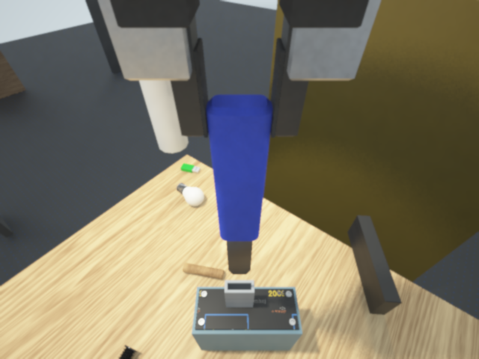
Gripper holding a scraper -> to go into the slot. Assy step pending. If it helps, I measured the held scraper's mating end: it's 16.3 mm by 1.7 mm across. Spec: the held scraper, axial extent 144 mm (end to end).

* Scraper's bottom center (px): (239, 273)
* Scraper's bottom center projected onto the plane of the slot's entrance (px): (239, 286)
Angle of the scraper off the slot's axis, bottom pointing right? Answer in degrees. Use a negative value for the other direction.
0
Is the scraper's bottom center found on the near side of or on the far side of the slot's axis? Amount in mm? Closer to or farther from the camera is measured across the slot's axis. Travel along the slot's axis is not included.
0.0 mm
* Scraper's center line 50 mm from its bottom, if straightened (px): (239, 240)
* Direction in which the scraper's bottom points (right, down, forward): [0.00, 0.69, 0.72]
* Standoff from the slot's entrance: 24.8 mm
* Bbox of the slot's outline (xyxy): [227, 282, 251, 289]
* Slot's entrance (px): (239, 286)
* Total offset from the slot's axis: 0.0 mm
